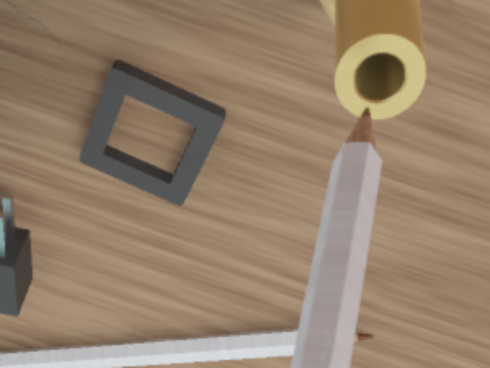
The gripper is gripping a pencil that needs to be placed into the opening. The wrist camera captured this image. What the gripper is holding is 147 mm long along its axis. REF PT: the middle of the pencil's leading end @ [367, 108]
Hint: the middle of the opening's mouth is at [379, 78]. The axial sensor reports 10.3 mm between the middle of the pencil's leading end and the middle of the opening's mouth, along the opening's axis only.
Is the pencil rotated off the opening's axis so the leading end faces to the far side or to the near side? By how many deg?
Far side, 1°
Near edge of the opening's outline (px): [379, 54]
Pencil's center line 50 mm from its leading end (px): [335, 283]
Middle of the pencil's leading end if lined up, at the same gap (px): [381, 108]
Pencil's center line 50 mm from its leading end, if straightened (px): [371, 288]
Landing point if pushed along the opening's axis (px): [366, 78]
